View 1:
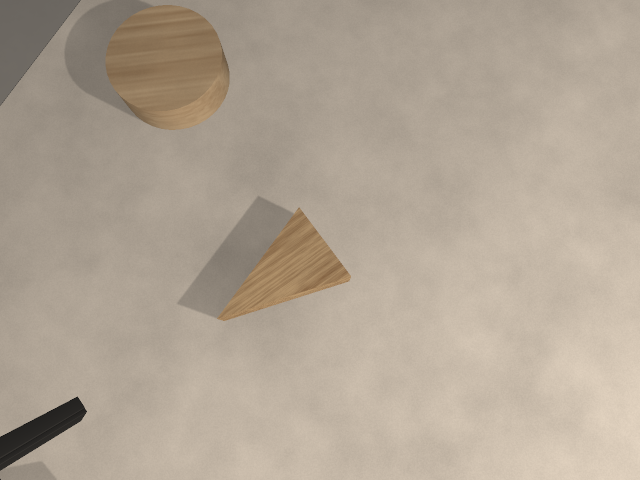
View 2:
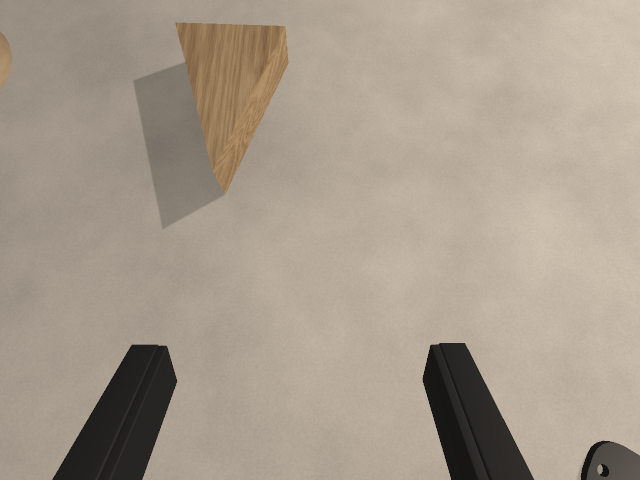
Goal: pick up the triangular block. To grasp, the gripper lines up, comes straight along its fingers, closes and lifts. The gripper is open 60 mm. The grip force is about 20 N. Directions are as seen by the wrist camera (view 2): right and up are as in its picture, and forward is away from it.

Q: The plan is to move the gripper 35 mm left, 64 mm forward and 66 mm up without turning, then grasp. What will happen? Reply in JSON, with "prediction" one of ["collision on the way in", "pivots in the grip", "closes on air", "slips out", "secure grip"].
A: {"prediction": "secure grip"}

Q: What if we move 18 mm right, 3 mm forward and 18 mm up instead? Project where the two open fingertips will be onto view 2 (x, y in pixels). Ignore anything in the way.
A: [252, 286] and [497, 285]

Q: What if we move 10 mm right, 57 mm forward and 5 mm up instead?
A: [255, 303] and [410, 302]

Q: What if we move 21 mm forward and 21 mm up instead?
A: [199, 266] and [404, 266]
